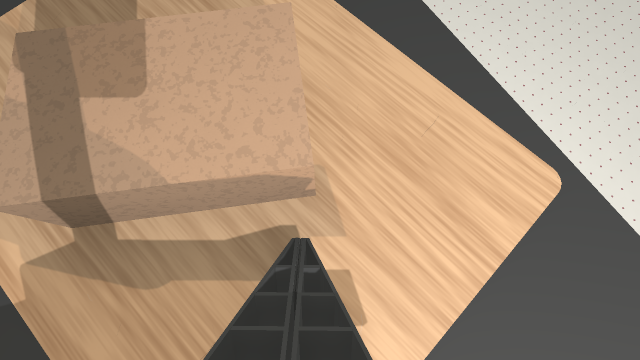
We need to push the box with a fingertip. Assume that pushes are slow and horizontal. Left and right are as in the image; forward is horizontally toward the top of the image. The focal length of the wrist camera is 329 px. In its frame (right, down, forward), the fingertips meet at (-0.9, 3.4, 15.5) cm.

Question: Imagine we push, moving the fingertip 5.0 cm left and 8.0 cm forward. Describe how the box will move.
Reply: It slides, and turns counterclockwise by about 35° (seen from above).
